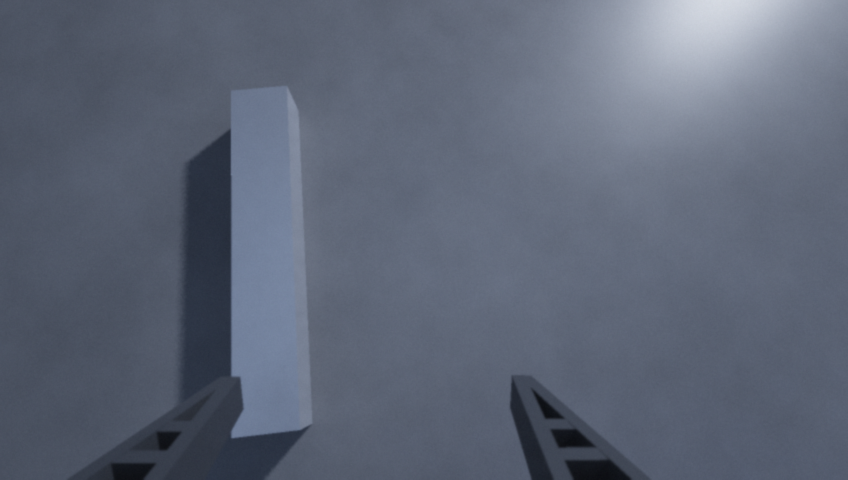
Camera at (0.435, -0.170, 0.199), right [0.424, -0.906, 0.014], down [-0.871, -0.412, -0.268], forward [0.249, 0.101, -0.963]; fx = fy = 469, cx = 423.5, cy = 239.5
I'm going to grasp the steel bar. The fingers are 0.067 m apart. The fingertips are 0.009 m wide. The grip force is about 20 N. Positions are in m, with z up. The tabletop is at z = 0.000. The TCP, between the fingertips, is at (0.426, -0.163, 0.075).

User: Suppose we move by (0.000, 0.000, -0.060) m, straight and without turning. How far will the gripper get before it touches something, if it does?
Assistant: About 0.053 m

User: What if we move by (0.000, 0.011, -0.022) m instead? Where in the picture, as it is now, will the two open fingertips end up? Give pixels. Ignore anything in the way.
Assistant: (237, 373) and (463, 372)

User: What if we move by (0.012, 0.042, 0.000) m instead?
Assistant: (127, 277) and (380, 276)

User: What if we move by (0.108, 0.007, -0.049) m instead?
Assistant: (409, 127) and (572, 127)

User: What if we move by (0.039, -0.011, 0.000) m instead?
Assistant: (353, 272) and (602, 271)

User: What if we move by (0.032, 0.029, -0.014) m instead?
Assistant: (230, 247) and (453, 247)

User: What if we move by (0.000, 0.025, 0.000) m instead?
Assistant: (155, 348) and (419, 347)

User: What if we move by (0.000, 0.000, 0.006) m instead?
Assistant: (233, 393) and (515, 392)
